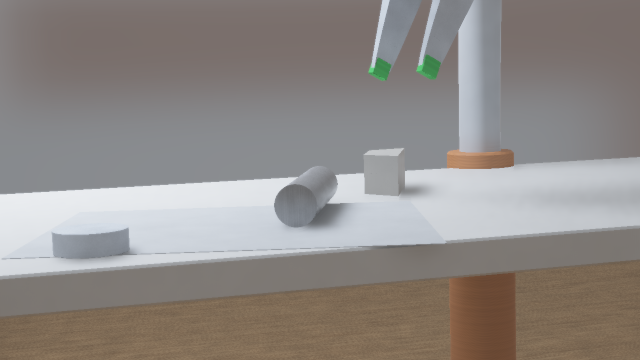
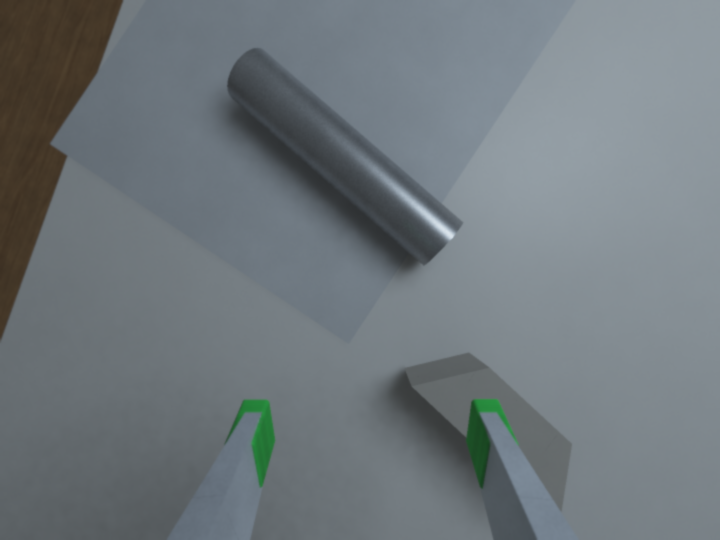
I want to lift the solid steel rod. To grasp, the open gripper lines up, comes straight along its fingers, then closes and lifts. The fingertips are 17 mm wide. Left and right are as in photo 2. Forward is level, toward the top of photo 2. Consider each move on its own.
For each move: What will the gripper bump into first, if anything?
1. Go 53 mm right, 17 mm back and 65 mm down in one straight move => Nothing
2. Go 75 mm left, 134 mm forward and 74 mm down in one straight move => Nothing
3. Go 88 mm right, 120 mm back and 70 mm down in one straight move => Nothing
